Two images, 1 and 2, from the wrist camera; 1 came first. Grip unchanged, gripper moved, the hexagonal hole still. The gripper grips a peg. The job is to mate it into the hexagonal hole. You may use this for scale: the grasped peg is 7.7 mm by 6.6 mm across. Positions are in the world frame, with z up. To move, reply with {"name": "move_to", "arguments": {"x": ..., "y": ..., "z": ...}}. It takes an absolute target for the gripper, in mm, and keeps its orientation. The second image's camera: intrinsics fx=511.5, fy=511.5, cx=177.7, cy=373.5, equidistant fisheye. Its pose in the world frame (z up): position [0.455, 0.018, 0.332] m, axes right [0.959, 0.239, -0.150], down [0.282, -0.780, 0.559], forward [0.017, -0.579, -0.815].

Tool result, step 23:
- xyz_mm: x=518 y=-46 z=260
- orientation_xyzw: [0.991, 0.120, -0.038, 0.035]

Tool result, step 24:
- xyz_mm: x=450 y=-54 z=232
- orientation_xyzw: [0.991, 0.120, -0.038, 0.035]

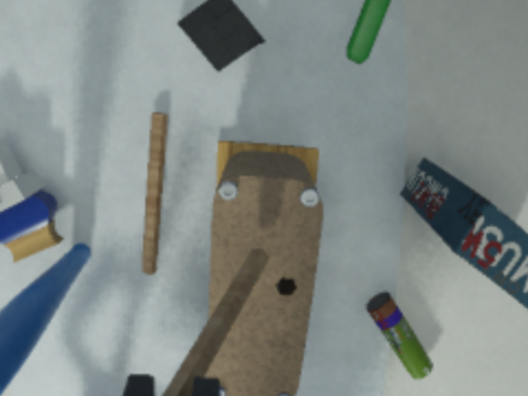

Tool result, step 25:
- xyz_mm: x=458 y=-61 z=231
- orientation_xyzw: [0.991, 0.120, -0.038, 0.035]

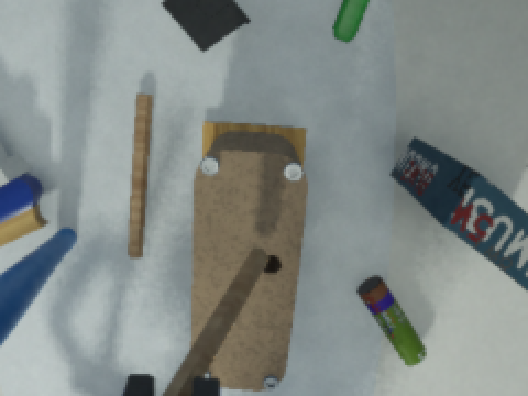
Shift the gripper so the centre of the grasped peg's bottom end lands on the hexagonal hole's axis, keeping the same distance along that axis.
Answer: {"name": "move_to", "arguments": {"x": 464, "y": -65, "z": 231}}
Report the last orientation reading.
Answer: [0.991, 0.120, -0.038, 0.035]
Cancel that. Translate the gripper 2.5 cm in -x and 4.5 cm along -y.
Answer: {"name": "move_to", "arguments": {"x": 433, "y": -106, "z": 231}}
